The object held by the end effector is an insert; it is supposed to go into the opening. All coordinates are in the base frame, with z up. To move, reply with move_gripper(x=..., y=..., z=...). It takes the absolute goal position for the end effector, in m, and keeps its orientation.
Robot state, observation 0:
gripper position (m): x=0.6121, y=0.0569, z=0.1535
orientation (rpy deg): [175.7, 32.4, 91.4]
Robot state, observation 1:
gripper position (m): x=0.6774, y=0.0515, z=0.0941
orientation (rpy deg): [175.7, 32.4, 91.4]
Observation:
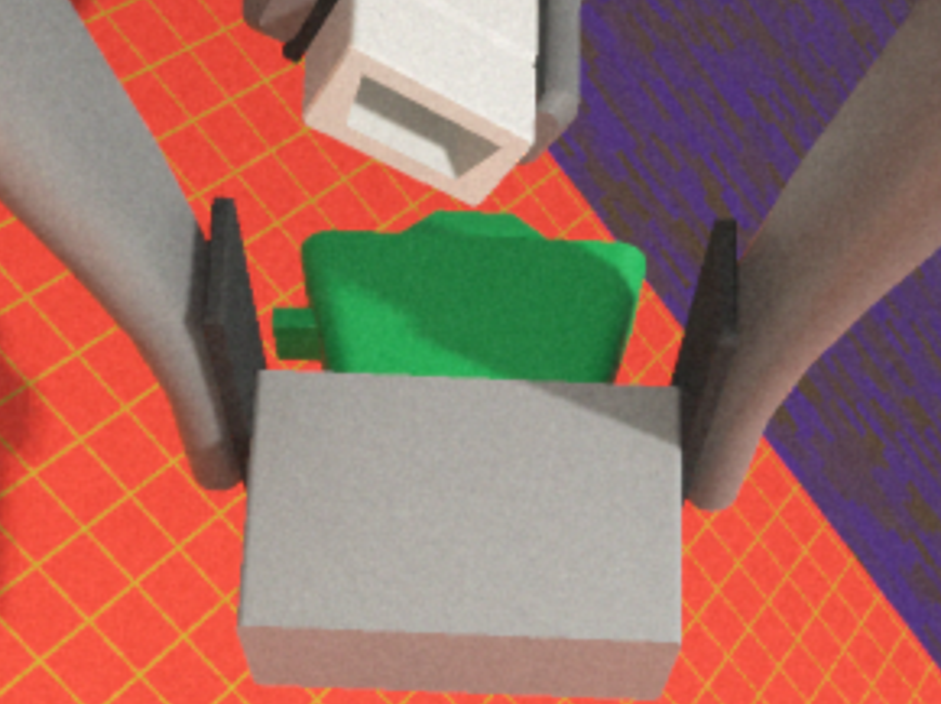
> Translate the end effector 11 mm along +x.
move_gripper(x=0.6884, y=0.0515, z=0.0941)
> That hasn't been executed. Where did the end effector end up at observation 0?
x=0.6121, y=0.0569, z=0.1535
